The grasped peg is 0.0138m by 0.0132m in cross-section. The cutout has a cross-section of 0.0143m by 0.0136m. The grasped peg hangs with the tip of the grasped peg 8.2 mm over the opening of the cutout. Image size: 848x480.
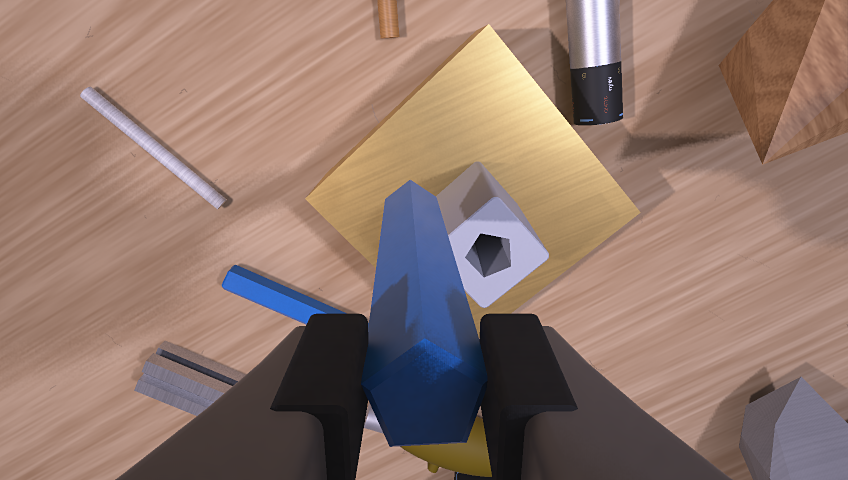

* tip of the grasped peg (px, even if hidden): (411, 205)
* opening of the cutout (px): (489, 254)
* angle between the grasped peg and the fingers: 3°
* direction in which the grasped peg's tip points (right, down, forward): [-0.04, -0.30, 0.95]
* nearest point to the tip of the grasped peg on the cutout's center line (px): (493, 265)
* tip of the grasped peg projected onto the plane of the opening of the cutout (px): (411, 197)
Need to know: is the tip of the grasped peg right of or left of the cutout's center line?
left
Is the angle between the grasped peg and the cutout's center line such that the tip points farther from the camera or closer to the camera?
farther
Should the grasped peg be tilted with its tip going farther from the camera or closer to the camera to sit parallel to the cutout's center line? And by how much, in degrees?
2° closer
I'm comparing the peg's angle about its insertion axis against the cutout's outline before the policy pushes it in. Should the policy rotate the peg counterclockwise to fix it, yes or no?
Yes.
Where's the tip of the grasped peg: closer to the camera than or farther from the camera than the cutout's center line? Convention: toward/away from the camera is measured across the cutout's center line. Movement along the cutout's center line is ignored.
closer
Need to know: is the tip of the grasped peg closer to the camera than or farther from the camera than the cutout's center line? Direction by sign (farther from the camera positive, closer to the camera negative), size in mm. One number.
-21.3
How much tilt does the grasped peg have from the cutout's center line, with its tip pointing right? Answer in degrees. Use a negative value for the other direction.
-3
